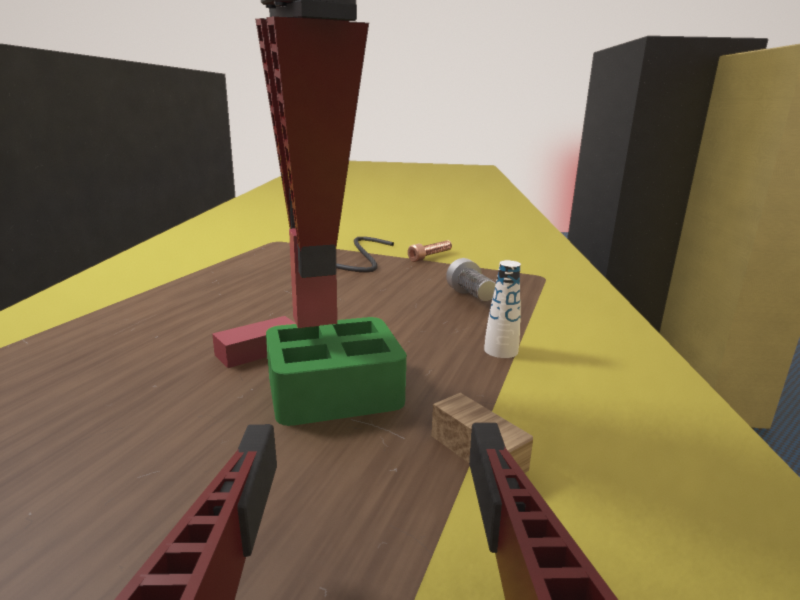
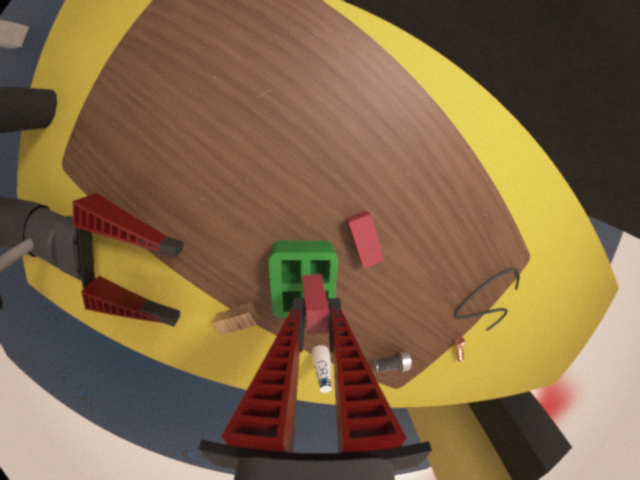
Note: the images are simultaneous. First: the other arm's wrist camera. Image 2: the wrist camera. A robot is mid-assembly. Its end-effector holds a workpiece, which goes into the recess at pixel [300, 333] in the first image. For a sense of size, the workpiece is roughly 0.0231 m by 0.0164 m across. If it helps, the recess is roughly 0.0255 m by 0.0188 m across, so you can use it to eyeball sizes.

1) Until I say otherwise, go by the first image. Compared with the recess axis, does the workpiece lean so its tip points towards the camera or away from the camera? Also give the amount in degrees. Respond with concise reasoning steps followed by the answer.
If it were straight, the workpiece would be seen about 67° from end-on
It's seen about 67° from end-on
Its tail end leans 67 - 67 = 0°
=> 0°

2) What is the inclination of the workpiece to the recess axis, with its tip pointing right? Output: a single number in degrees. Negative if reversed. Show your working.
Tip at [315, 320]
20 mm back along its center line: [314, 288]
If it were straight, that would be at [314, 288]
The difference has a component of 0.0 px left
At about 1.76 px/mm, that's 0.0 / 1.76 = 0.0 mm
Its tail end leans asin(0.0 / 20) = 0° that way
=> 0

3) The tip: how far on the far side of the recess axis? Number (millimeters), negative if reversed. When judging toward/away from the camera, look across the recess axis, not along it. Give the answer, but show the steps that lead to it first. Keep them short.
The first image: tip at [315, 320], recess at [300, 333]
The second image: tip at [312, 285], recess at [320, 271]
Let g be the gap along the axis, d the offset away from the first image's camera, and s the offset to the right in the first image
s ≈ 9.1 mm
In the first image it looks 7.2 mm out along the axis: 0.91 g + 0.41 d - 0.01 s = 7.2
In the second image it looks -9.7 mm across the axis (right is positive): 0.94 d - 0.33 s = -9.7
Solving: g = 11.2 mm, d = -7.1 mm
=> -7.1
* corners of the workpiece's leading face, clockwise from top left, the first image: [293, 317], [331, 313], [337, 323], [297, 328]
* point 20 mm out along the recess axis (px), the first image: [298, 303]
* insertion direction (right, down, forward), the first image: [-0.03, 0.94, 0.35]
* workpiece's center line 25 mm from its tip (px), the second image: [314, 300]
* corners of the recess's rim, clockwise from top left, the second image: [310, 259], [330, 259], [329, 283], [310, 283]
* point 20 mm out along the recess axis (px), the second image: [322, 282]
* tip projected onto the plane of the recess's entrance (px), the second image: [311, 279]
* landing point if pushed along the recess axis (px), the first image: [315, 337]
